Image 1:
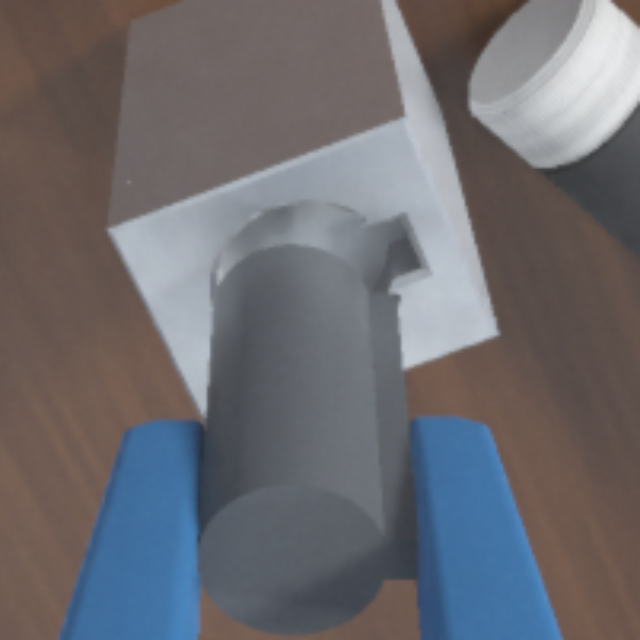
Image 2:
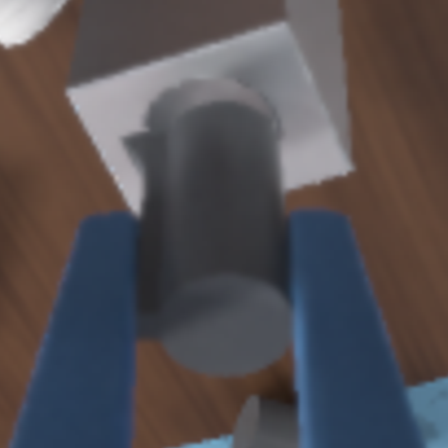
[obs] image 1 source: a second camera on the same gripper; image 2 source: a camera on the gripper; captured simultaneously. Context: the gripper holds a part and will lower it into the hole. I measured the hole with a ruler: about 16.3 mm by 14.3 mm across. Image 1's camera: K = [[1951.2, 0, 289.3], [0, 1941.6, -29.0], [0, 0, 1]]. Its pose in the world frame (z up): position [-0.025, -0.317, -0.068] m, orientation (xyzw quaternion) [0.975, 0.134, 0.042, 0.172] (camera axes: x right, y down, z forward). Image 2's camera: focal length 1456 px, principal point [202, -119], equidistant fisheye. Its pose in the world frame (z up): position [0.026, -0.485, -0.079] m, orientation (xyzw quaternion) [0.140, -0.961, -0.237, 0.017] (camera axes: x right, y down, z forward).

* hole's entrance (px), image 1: [306, 285]
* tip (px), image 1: [291, 312]
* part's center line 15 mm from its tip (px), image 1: [292, 429]
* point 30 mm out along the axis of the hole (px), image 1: [325, 512]
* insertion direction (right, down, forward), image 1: [-0.03, -0.35, 0.94]
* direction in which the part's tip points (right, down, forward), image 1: [0.00, -0.40, 0.91]
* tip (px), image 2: [222, 149]
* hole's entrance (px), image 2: [211, 134]
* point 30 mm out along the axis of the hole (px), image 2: [202, 327]
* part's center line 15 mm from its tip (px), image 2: [224, 234]
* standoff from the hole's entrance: 3 mm
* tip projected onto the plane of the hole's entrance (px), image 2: [223, 131]
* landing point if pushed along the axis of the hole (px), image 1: [290, 291]

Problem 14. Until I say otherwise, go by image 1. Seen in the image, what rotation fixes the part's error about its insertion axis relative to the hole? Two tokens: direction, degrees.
anticlockwise 21.1

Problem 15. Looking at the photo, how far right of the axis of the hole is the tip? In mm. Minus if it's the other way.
-1

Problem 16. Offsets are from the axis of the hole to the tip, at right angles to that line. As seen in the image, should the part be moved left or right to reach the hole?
Right

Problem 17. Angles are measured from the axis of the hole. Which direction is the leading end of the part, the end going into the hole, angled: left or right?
right

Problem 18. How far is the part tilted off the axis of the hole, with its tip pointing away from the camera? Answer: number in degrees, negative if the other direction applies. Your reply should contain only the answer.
-3.4

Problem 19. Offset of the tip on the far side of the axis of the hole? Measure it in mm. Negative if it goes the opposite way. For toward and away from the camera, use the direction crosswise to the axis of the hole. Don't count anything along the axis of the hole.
0

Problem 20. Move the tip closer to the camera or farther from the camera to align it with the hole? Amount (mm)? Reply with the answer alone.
0 mm
